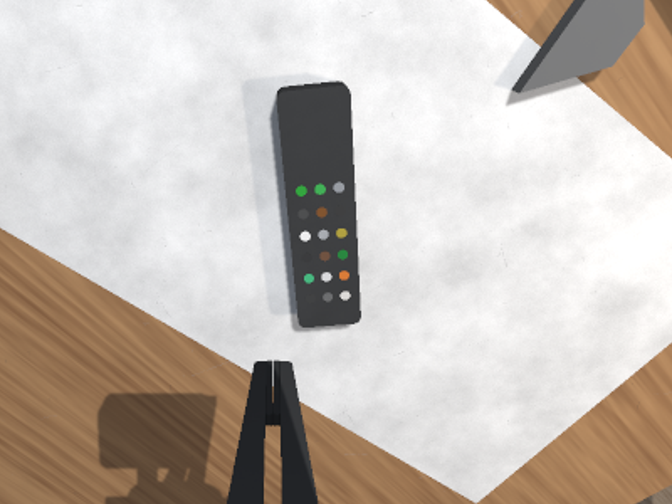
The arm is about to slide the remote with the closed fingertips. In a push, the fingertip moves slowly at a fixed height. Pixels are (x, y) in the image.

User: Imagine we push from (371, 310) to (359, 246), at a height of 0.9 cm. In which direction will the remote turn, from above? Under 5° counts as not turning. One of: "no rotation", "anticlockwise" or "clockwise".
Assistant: no rotation
